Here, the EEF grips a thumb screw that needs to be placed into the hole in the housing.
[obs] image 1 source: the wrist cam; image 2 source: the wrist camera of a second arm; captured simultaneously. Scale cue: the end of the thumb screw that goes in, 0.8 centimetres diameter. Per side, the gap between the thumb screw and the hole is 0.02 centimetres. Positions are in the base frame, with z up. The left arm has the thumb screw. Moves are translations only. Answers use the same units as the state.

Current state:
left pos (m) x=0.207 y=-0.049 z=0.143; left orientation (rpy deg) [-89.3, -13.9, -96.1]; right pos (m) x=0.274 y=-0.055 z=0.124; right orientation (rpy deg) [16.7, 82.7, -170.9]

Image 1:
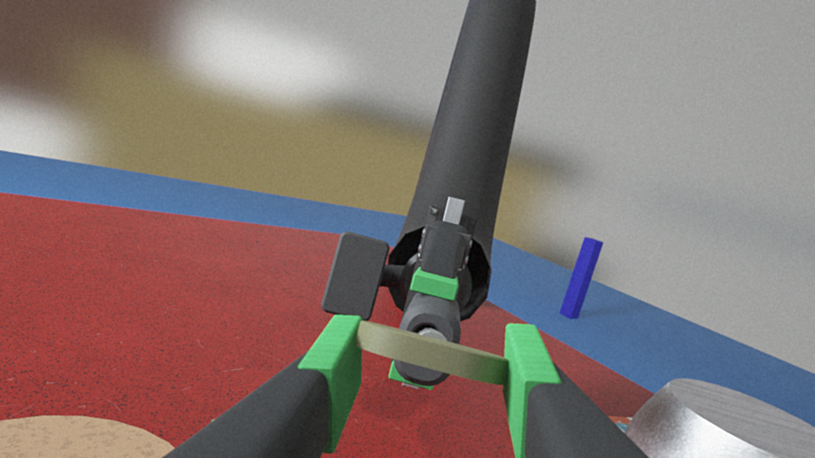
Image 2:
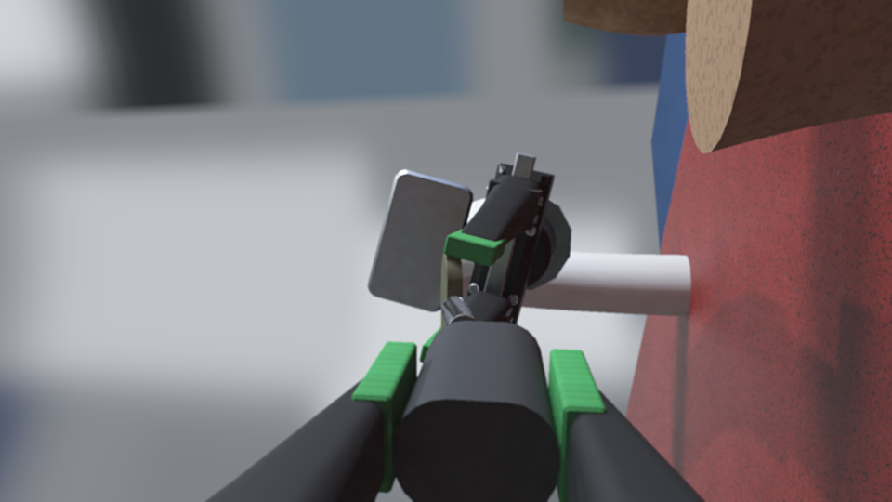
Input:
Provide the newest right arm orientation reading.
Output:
[16.7, 82.7, -170.9]
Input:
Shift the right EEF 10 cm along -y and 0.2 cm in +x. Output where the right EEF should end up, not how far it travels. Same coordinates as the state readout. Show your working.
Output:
Now at x=0.274 y=-0.055 z=0.124
Move by x=0.002 y=-0.100 z=0.000
x: 0.274 + 0.002 = 0.276
y: -0.055 - 0.100 = -0.155
z: 0.124 + 0.000 = 0.124
=> x=0.276 y=-0.155 z=0.124
